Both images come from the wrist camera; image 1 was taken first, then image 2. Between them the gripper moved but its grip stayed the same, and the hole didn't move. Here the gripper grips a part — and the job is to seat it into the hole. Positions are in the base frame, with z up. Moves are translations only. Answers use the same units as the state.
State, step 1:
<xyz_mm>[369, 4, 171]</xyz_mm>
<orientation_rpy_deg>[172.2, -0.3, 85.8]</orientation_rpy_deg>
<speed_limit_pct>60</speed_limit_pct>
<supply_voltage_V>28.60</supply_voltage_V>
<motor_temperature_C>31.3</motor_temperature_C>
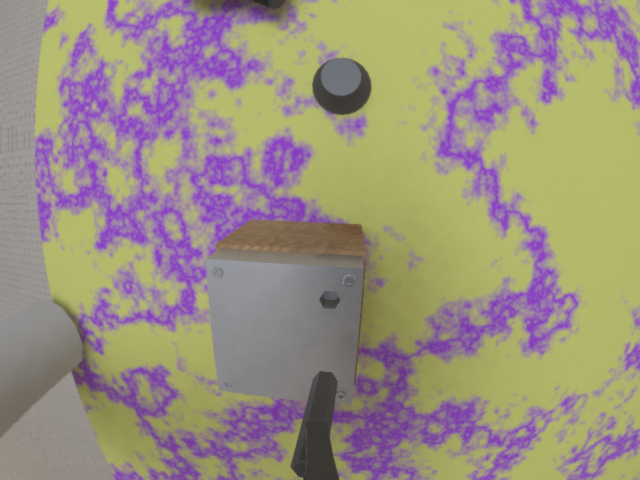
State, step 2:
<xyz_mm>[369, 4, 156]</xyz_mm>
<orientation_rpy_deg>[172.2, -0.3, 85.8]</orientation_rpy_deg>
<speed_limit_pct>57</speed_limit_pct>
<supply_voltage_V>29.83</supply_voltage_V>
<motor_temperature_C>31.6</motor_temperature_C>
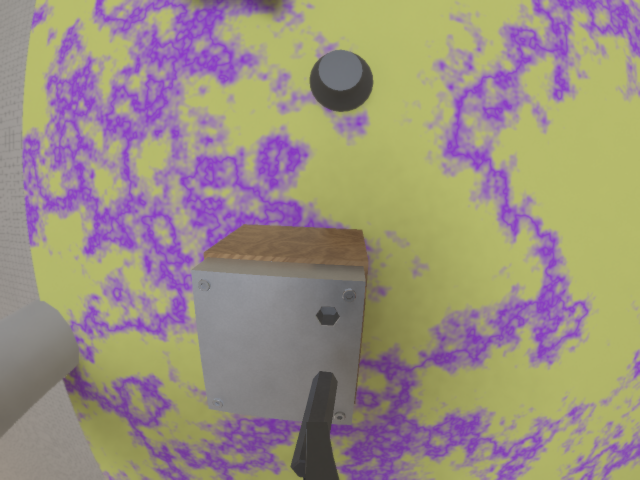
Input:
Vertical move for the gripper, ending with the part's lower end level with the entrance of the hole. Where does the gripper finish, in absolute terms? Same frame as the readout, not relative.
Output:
[369, 4, 130]
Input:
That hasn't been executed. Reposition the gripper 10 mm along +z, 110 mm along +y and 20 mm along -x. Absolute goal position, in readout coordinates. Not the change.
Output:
[349, 114, 166]
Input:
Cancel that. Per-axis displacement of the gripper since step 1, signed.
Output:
[0, 0, -15]
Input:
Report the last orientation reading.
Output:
[172.2, -0.3, 85.8]
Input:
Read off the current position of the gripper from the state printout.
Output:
[369, 4, 156]
